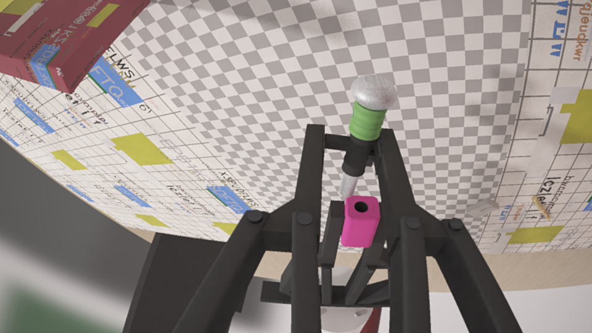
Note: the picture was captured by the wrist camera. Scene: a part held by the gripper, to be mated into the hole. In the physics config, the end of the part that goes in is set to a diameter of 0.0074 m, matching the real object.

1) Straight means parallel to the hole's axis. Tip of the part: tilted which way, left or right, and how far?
5° to the left
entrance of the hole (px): (361, 206)
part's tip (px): (346, 192)
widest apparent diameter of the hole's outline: 15 px
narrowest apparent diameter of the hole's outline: 11 px
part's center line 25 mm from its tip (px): (357, 153)
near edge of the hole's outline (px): (360, 212)
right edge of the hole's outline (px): (368, 208)
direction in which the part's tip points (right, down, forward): [-0.08, 0.72, 0.69]
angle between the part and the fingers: 90°
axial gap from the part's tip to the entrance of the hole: 11.3 mm
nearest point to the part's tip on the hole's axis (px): (364, 192)
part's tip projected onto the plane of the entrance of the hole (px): (343, 206)
